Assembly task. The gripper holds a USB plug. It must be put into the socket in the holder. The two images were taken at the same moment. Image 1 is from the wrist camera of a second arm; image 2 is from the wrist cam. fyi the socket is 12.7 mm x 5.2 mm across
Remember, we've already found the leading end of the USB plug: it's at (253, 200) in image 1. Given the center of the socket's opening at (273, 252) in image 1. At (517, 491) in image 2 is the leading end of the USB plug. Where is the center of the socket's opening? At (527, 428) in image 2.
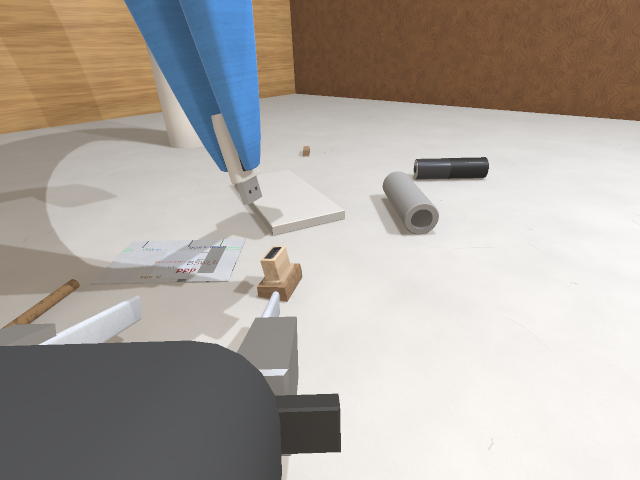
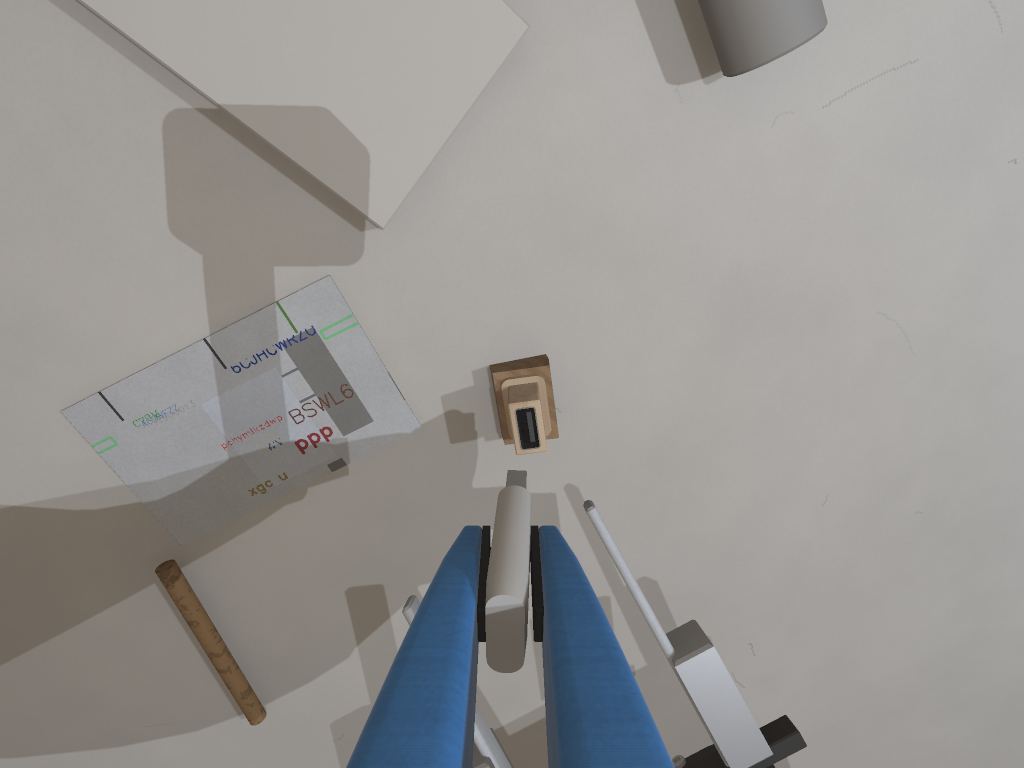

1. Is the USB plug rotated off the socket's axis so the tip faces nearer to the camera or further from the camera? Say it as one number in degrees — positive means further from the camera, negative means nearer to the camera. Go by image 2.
2

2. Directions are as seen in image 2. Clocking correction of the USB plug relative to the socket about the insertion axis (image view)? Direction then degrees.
CCW 8 deg

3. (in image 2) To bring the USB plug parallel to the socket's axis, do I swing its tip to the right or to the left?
left

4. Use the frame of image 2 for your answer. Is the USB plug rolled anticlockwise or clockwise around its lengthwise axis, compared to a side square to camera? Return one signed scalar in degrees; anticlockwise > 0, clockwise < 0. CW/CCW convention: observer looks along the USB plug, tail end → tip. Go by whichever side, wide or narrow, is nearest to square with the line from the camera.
4

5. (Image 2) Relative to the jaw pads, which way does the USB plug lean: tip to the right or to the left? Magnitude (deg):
right, 3°

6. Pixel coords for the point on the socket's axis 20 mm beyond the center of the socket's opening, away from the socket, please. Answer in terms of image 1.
(264, 220)

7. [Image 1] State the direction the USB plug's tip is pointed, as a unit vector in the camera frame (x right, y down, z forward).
[0.22, 0.90, 0.38]

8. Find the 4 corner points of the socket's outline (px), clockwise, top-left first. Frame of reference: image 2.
(515, 409), (534, 407), (539, 447), (521, 449)

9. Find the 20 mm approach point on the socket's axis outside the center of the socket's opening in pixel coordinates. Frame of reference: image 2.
(529, 465)

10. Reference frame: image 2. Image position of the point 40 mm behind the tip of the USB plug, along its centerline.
(506, 613)

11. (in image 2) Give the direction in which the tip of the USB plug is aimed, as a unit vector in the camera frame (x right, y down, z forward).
[0.05, -0.38, 0.92]

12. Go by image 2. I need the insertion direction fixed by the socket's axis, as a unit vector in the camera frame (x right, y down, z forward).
[0.00, -0.41, 0.91]

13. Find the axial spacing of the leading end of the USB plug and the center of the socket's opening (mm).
32 mm

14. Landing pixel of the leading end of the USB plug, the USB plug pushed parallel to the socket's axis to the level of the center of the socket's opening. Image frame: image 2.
(516, 429)

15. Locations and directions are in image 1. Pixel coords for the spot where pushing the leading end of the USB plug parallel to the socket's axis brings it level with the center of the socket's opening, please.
(267, 252)

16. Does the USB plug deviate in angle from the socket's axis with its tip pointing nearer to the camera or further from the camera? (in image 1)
nearer

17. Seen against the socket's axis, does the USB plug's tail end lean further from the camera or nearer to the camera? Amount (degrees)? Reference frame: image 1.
further, 3°
